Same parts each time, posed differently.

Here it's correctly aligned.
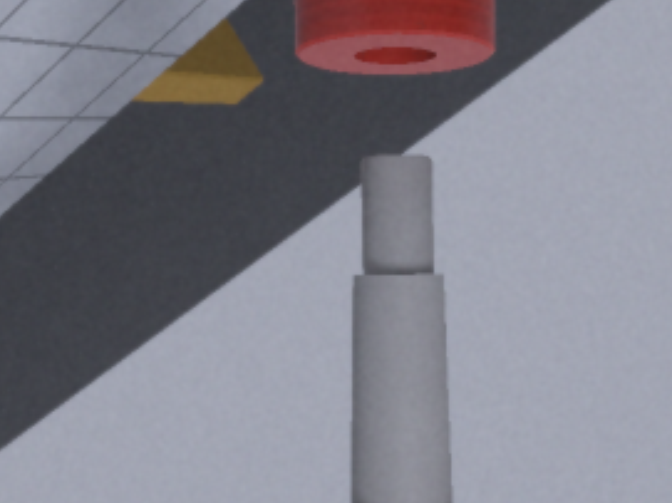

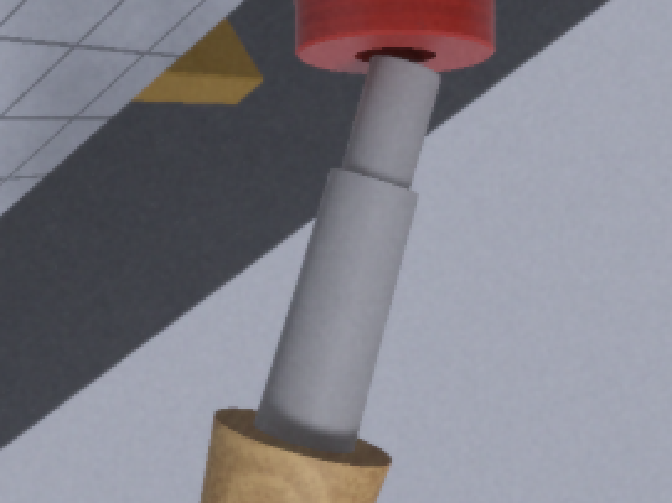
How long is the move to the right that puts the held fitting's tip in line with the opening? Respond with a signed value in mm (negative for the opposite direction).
-1
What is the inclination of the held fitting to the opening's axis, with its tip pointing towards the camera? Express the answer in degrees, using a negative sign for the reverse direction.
2
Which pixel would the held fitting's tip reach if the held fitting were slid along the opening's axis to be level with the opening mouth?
x=406, y=54
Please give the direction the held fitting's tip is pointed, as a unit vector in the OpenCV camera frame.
[0.27, -0.95, -0.13]

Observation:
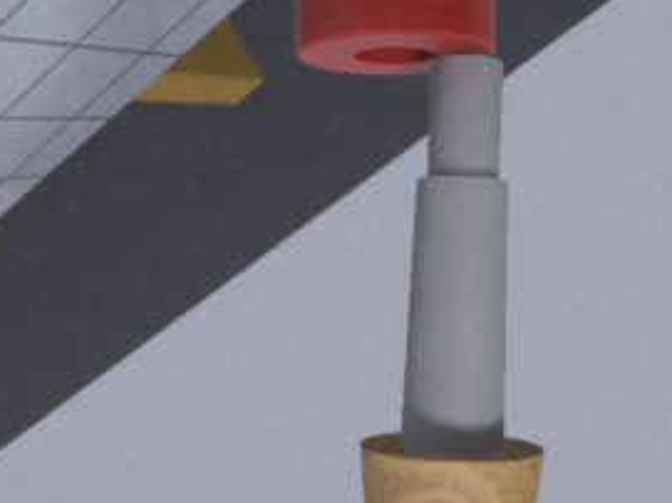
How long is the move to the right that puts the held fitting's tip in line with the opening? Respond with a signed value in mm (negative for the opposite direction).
-8
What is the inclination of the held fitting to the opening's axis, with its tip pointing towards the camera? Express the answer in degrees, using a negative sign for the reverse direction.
1
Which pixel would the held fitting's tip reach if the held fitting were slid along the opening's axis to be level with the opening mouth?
x=467, y=54
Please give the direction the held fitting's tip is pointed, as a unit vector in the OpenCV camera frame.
[0.04, -0.99, -0.12]

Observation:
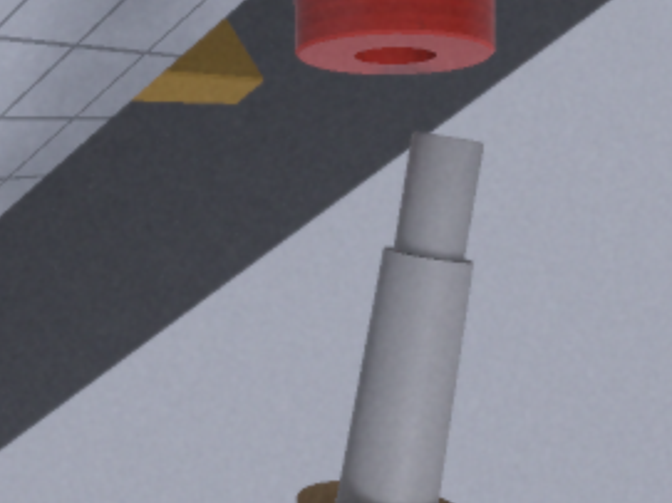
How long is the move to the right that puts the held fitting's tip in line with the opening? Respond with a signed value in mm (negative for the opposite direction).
-6
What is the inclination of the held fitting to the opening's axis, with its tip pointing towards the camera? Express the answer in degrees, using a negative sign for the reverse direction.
6
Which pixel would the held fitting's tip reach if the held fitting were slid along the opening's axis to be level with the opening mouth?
x=447, y=50
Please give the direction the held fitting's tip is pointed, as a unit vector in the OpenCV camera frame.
[0.16, -0.97, -0.20]

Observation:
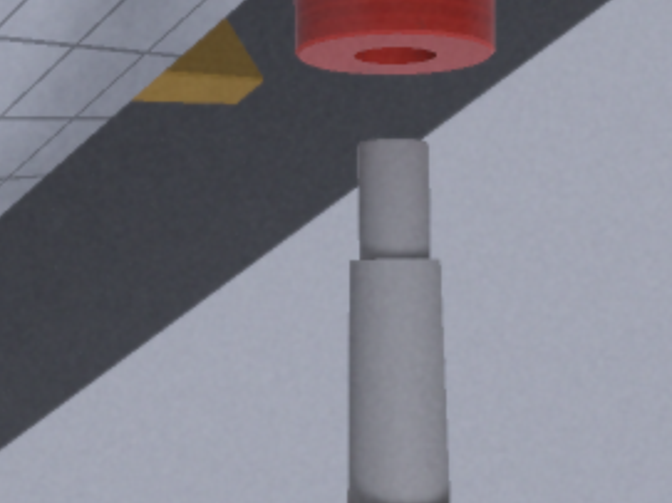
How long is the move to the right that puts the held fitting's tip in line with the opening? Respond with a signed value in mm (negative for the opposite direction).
0
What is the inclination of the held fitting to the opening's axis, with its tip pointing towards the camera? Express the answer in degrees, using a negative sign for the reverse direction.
0
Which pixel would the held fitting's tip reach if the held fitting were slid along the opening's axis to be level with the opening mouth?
x=391, y=56
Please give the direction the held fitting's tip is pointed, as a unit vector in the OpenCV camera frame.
[-0.02, -1.00, -0.10]

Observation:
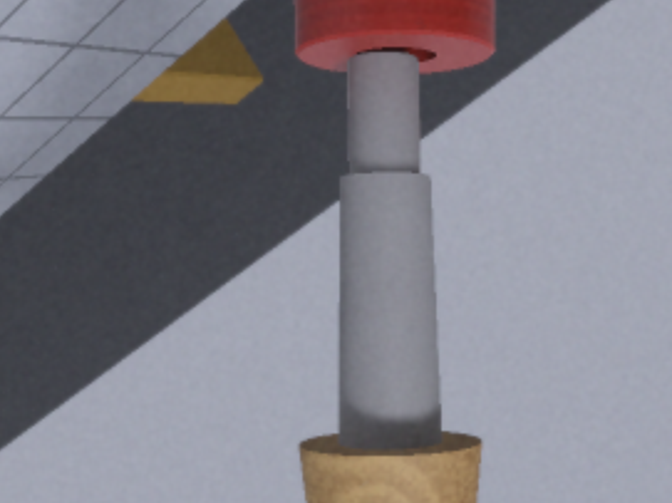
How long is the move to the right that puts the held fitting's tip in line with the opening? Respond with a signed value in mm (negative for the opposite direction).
1
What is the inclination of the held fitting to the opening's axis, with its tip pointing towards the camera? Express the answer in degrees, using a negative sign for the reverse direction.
0
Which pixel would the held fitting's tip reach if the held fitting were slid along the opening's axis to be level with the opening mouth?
x=382, y=57
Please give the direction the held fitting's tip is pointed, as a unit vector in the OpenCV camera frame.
[-0.02, -1.00, -0.10]

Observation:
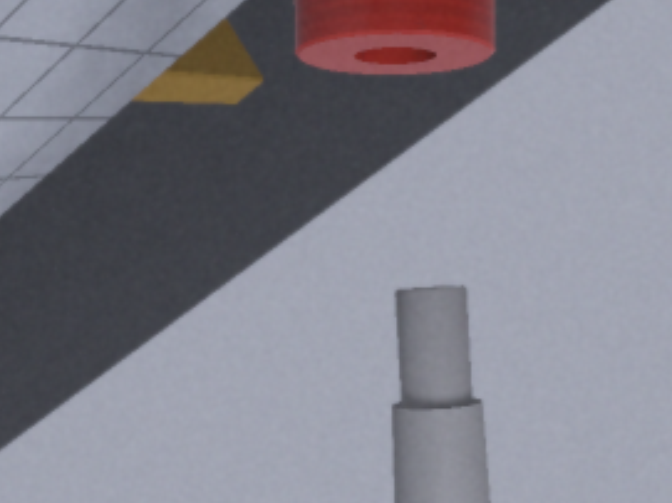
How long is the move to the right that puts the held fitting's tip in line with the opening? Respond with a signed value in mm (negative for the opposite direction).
-4
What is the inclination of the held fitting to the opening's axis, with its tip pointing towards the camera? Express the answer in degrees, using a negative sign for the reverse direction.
1
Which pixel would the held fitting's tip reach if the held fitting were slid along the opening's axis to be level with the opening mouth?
x=427, y=51
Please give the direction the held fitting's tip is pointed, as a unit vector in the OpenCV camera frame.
[-0.06, -0.99, -0.12]

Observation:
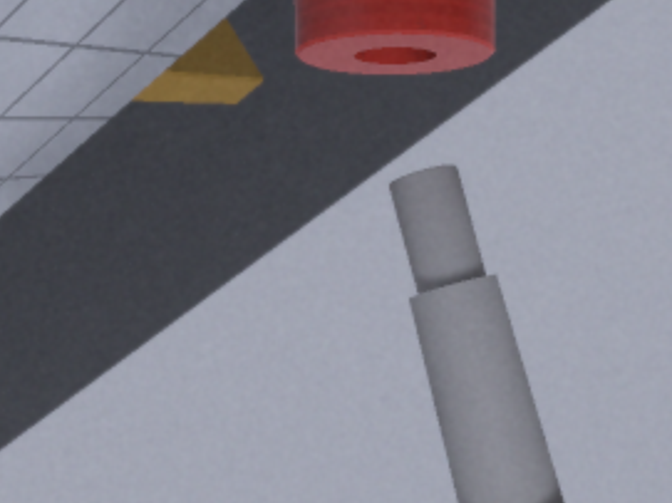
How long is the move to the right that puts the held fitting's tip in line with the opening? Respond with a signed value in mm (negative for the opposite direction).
-3
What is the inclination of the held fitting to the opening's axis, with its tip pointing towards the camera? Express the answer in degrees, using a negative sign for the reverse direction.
-4
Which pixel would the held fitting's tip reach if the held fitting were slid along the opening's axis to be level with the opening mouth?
x=421, y=57
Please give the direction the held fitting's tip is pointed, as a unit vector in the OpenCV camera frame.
[-0.26, -0.96, -0.03]
